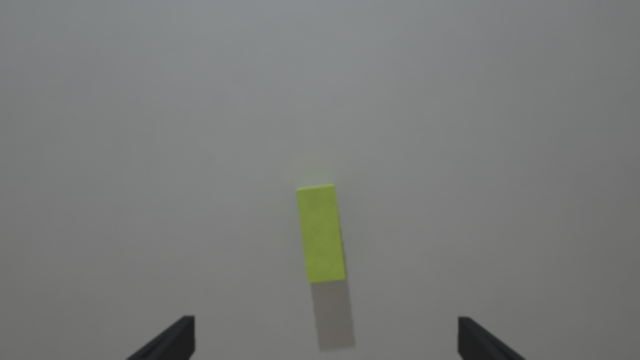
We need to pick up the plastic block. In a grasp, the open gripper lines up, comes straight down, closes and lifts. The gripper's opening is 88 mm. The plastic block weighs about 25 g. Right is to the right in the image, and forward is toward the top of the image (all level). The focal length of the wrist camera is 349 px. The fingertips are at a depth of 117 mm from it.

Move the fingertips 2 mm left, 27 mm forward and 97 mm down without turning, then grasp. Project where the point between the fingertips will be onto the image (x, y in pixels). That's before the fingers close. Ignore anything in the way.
(322, 213)

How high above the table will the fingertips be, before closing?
10 mm

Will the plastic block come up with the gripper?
Yes

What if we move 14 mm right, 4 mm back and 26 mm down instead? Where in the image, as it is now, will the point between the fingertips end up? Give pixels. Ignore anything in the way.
(359, 314)

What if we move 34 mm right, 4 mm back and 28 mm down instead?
(408, 310)

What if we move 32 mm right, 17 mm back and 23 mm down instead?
(406, 348)

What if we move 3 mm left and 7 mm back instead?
(316, 354)

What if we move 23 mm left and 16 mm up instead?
(245, 359)
